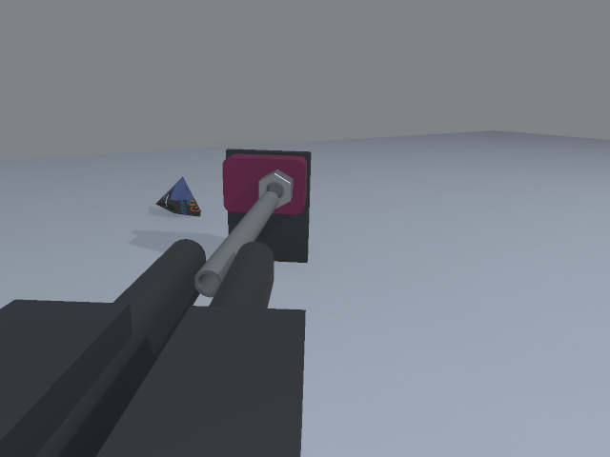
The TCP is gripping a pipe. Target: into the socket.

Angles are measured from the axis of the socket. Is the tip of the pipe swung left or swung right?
It's swung right.
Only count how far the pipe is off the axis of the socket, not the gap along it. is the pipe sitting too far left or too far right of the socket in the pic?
too far right
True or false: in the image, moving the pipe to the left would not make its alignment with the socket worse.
True
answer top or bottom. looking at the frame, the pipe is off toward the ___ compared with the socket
top
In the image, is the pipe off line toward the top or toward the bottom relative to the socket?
Toward the top
